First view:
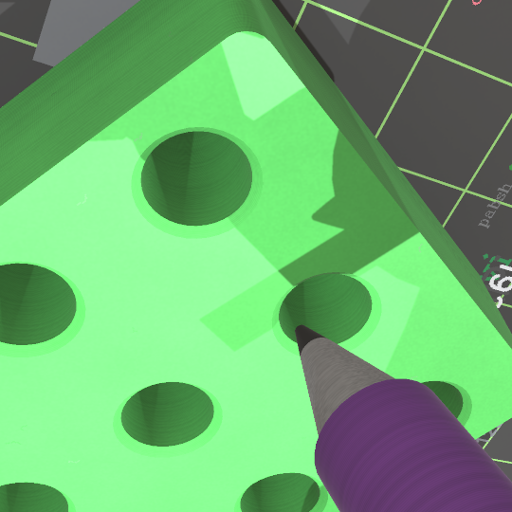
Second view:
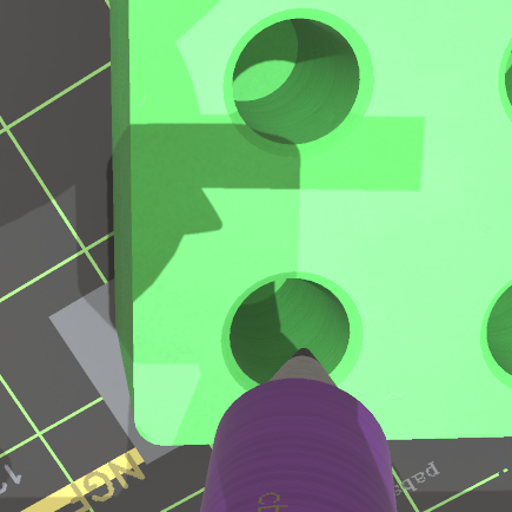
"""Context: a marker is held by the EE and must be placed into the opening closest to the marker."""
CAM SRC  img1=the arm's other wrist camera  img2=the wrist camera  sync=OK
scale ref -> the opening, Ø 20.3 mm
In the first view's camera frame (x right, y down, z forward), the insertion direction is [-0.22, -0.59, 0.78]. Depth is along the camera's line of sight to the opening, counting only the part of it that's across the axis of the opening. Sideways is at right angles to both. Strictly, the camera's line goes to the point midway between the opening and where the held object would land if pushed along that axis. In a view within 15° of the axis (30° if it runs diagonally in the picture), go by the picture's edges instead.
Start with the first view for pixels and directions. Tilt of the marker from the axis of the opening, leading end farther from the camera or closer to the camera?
Farther
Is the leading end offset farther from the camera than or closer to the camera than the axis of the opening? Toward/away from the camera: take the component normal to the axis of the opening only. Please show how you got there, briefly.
The first view: leading end at (300, 329), opening at (198, 185)
The second view: leading end at (304, 354), opening at (291, 338)
Let g be the gap along the axis, d the offset away from the first view's camera, and s the offset to the right in the first view
s ≈ 11.8 mm
In the first view it looks 24.8 mm out along the axis: 0.53 g + 0.85 d - 0.06 s = 24.8
In the second view it looks 2.5 mm out along the axis: 0.43 g - 0.49 d - 0.76 s = 2.5
Solving: g = 35.6 mm, d = 7.8 mm
So: Farther
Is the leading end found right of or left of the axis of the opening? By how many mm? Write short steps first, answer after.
Leading end at (300, 329), opening at (198, 185)
Gap along the axis ≈ 35.6 mm
Pushed straight in, it lands at (267, 207)
Its miss has a component of 63.5 px right
Scale that way ≈ 5.4 px/mm
Offset = 63.5 / 5.4 = 11.8 mm
So: 11.8 mm right
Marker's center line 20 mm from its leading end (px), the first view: (352, 401)
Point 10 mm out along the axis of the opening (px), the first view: (202, 215)
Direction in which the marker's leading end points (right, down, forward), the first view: [-0.41, -0.43, 0.80]
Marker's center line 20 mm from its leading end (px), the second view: (301, 421)
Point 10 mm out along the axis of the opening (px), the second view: (306, 362)
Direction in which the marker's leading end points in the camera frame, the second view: [0.27, -0.25, 0.93]
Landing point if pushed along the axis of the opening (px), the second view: (252, 269)
